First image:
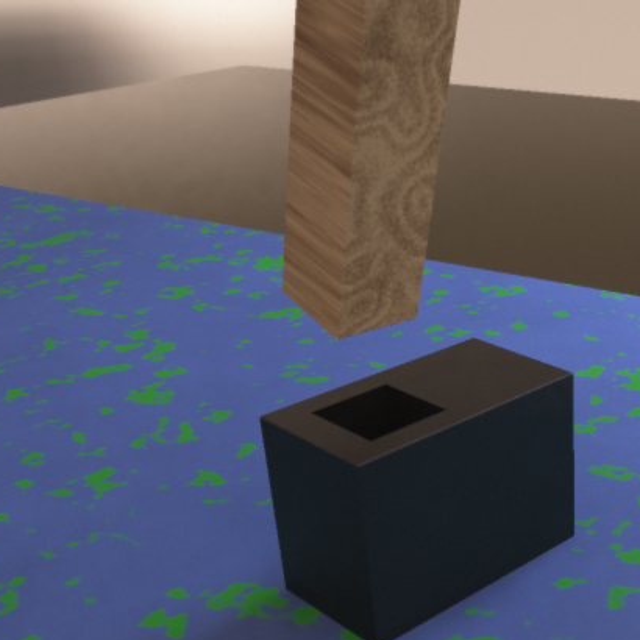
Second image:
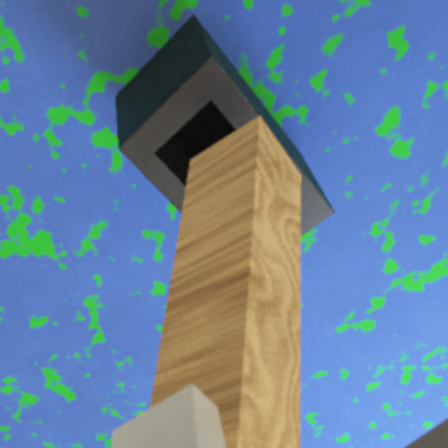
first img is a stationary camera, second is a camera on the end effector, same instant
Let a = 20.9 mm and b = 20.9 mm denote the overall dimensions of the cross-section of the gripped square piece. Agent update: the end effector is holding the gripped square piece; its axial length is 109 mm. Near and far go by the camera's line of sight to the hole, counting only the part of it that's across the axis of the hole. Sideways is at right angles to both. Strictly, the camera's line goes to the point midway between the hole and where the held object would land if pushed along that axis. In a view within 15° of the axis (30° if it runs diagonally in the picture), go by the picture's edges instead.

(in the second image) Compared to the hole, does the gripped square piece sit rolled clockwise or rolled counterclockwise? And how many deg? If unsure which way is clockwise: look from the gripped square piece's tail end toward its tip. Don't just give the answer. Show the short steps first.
Across its tip, its midline runs from (213, 184) to (279, 146)
Matched to the hole, that would run from (215, 186) to (278, 144)
So it's rolled about 3° clockwise
Answer: 3° clockwise

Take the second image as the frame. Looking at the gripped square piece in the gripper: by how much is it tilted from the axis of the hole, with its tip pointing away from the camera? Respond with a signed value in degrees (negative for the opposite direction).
-6

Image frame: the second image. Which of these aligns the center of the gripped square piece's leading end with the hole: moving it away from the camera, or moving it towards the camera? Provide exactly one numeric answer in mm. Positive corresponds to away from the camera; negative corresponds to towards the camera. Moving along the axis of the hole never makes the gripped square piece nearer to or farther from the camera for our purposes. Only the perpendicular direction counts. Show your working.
The second image: tip at (245, 166), hole at (204, 152)
The first image: tip at (349, 306), hole at (378, 411)
Let g be the gap along the axis, d the offset away from the second image's camera, and s the offset to the right in the second image
s ≈ 9.2 mm
In the second image it looks 7.2 mm out along the axis: 0.41 g + 0.91 d - 0.05 s = 7.2
In the first image it looks 23.3 mm out along the axis: 0.91 g + 0.13 d + 0.4 s = 23.3
Solving: g = 21.8 mm, d = -1.4 mm
Answer: 1.4

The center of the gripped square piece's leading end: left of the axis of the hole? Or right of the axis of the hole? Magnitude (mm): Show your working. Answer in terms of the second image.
Tip at (245, 166), hole at (204, 152)
Gap along the axis ≈ 21.8 mm
Pushed straight in, it lands at (232, 134)
Its miss has a component of 33.0 px right
Scale that way ≈ 3.59 px/mm
Offset = 33.0 / 3.59 = 9.2 mm
Answer: 9.2 mm right
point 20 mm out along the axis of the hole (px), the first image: (370, 326)
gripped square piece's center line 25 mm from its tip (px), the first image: (359, 201)
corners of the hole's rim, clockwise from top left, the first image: (310, 412), (386, 384), (446, 409), (370, 441)
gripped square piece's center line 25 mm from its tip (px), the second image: (240, 227)
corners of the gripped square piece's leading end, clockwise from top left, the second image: (193, 159), (259, 116), (298, 173), (233, 208)
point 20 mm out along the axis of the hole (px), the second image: (213, 182)
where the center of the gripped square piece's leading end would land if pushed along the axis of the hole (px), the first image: (359, 397)
